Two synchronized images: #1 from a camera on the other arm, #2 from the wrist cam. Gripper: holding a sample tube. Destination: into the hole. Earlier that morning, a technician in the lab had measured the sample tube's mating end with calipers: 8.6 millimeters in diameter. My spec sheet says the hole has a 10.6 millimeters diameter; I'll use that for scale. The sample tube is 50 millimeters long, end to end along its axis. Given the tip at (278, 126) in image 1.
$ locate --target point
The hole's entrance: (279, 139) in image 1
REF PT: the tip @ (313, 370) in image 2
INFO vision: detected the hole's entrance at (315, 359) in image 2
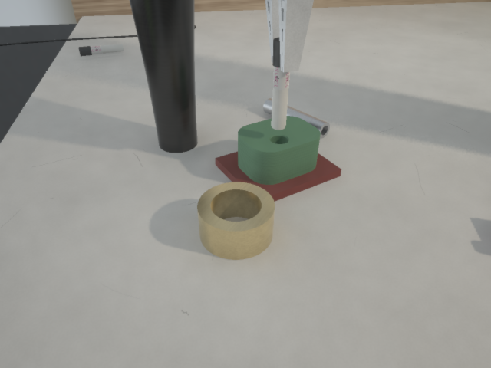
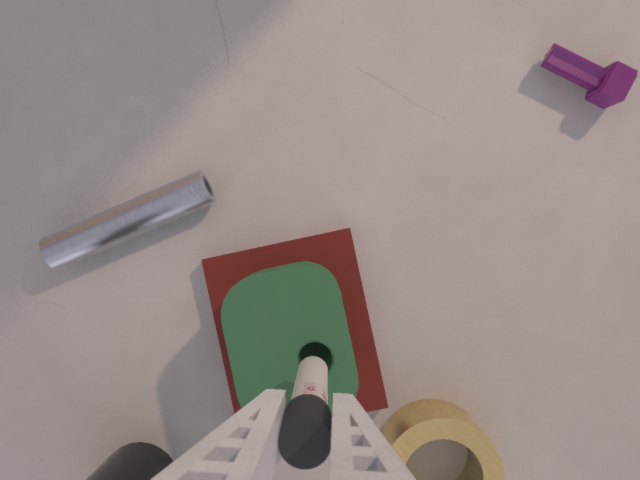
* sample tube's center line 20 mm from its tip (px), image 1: (280, 94)
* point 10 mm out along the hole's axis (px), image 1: (280, 124)
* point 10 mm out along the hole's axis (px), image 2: (314, 368)
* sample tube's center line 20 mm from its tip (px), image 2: (310, 392)
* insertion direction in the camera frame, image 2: [0.02, -0.01, 1.00]
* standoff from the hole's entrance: 0.83 cm
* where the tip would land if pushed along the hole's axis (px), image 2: (313, 362)
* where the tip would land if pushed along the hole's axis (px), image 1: (277, 139)

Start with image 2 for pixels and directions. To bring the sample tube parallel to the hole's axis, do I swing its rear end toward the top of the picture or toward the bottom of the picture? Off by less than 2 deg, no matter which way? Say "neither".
neither
